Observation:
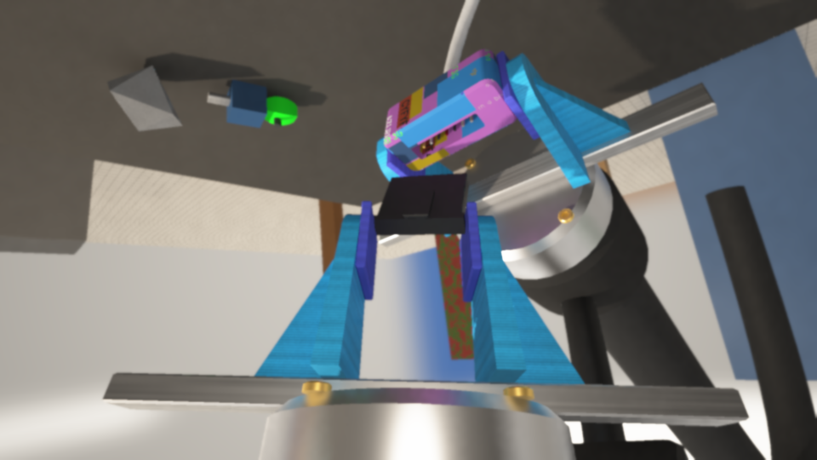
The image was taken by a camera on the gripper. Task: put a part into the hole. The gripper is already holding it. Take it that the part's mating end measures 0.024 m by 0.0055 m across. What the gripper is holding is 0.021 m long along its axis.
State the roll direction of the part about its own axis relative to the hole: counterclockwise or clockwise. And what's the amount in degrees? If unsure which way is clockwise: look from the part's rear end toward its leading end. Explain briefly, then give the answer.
Across its leading end, its midline runs from (392, 183) to (468, 179)
Matched to the hole, that would run from (399, 196) to (462, 165)
So it's rolled about 26° clockwise
Final answer: Clockwise, 26°
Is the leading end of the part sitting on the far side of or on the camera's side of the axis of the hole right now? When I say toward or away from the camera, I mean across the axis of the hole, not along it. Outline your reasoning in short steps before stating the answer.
Leading end at (429, 181), hole at (446, 138)
Gap along the axis ≈ 11.5 mm
Pushed straight in, it lands at (430, 155)
Its miss has a component of 18.0 px away from the camera
Scale that way ≈ 2.34 px/mm
Offset = 18.0 / 2.34 = 7.7 mm
Final answer: Far side
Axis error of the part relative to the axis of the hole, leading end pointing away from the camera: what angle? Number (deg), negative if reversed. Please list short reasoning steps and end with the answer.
Leading end at (429, 181)
20 mm back along its center line: (418, 224)
If it were straight, that would be at (427, 234)
The difference has a component of 7.9 px towards the camera
At about 2.1 px/mm, that's 7.9 / 2.1 = 3.8 mm
Its rear end leans asin(3.8 / 20) = 11° that way, so its leading end points away from the camera
Final answer: 11
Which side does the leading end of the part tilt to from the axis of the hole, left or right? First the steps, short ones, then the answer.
Leading end at (429, 181)
20 mm back along its center line: (418, 224)
If it were straight, that would be at (427, 234)
The difference has a component of 8.9 px left
At about 3.6 px/mm, that's 8.9 / 3.6 = 2.5 mm
Its rear end leans asin(2.5 / 20) = 7° that way, so its leading end points right
Final answer: Right
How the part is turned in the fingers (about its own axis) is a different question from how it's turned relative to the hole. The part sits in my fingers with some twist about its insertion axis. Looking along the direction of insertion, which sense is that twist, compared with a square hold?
Counterclockwise
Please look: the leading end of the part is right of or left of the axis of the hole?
Left
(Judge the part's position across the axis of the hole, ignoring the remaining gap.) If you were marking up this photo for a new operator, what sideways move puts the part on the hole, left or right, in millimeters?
Right, 5.1 mm
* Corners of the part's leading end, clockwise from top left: (390, 176), (467, 172), (469, 187), (394, 190)
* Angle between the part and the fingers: 16°
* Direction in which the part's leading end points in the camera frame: [0.20, -0.66, 0.72]
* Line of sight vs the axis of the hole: 41°
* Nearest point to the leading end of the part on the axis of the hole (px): (446, 164)
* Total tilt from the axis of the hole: 13°
